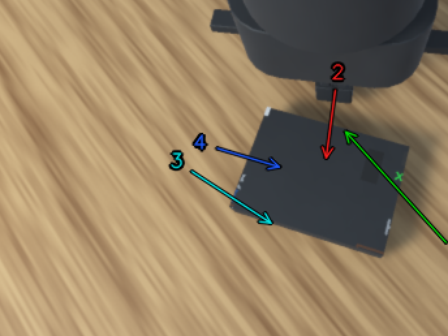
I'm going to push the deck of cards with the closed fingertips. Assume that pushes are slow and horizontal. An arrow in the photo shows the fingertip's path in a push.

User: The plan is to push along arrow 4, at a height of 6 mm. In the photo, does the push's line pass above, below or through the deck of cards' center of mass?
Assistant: Through it

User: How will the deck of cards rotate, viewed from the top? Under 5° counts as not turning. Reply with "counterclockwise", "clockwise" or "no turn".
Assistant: no turn
